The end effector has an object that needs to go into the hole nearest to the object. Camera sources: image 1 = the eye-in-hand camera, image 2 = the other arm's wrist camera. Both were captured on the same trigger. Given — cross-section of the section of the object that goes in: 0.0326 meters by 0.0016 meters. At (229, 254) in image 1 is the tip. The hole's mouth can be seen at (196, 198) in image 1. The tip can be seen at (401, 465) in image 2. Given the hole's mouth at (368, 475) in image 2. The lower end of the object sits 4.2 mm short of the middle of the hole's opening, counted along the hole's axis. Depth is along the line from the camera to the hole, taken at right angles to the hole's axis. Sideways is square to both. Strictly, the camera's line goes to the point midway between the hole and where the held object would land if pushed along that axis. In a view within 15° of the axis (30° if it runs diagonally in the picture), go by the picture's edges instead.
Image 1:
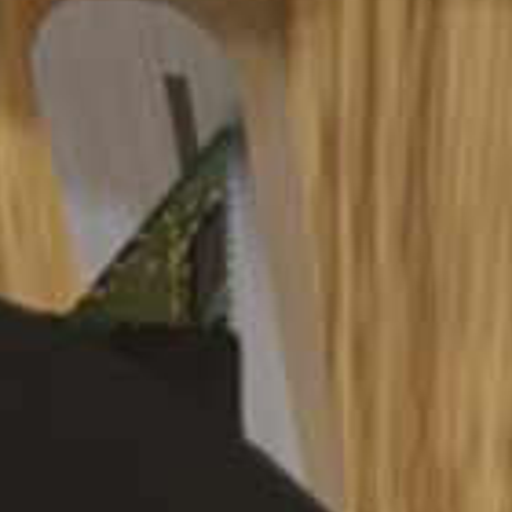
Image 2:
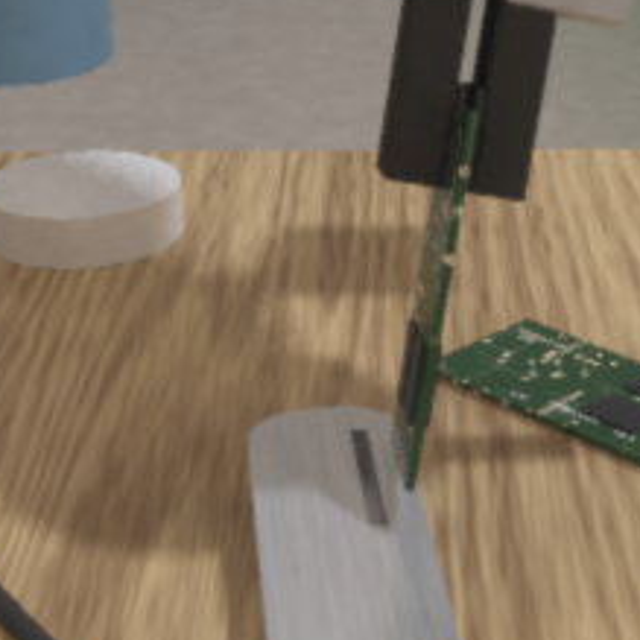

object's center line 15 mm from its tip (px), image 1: (201, 301)
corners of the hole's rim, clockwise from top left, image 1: (162, 74), (186, 76), (229, 311), (206, 308)
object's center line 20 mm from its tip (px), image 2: (421, 351)
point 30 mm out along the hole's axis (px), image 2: (364, 317)
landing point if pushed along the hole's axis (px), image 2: (402, 487)
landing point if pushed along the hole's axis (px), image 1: (242, 235)
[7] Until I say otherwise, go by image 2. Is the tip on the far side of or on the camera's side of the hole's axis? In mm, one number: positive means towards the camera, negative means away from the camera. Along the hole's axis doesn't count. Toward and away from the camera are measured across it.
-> 4.3
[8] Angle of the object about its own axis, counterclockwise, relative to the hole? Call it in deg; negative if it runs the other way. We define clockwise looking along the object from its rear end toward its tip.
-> -4
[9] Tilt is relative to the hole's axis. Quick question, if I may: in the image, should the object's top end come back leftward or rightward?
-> It should come back 10° leftward.
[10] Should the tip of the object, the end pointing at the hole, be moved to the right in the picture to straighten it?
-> Yes
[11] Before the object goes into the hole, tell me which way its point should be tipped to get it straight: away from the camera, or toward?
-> Away
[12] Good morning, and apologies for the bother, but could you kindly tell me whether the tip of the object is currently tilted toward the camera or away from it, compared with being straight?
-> Toward
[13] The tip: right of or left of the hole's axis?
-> right
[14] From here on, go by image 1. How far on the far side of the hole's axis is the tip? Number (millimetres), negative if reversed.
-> 0.6
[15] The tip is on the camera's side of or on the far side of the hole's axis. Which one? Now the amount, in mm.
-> 0.6 mm to the far side
